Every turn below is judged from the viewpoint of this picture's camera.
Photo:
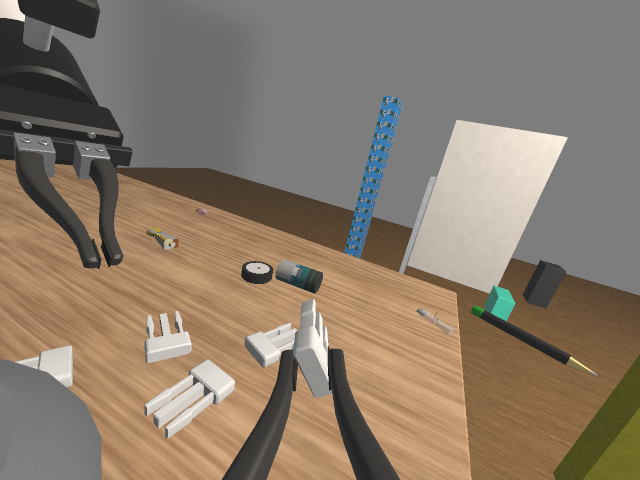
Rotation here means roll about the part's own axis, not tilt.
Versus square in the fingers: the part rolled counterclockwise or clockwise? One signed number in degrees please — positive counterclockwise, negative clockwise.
19

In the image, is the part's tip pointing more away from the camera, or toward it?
Away

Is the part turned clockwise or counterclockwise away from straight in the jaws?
Counterclockwise
